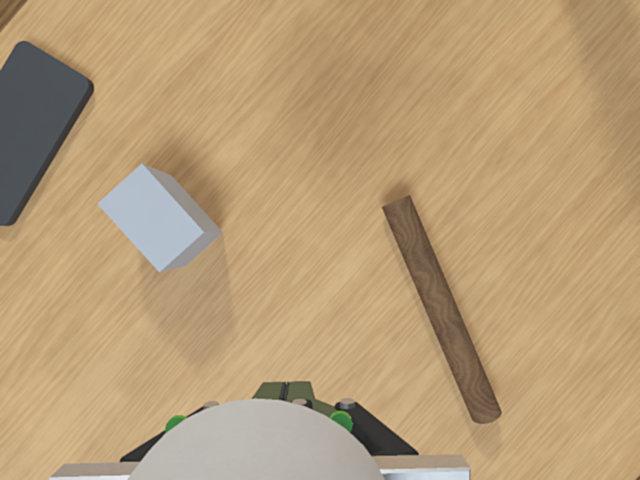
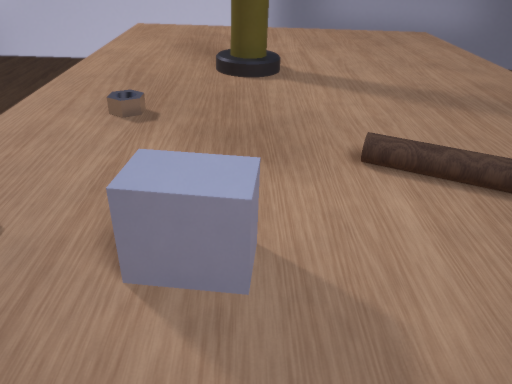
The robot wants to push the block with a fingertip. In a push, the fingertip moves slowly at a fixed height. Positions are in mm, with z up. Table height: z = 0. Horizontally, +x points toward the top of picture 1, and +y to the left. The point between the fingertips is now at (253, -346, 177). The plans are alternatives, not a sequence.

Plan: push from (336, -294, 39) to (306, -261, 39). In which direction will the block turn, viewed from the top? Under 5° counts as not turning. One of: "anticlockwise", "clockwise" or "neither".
clockwise

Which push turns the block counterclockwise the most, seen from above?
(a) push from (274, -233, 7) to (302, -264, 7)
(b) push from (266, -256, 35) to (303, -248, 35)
(a)
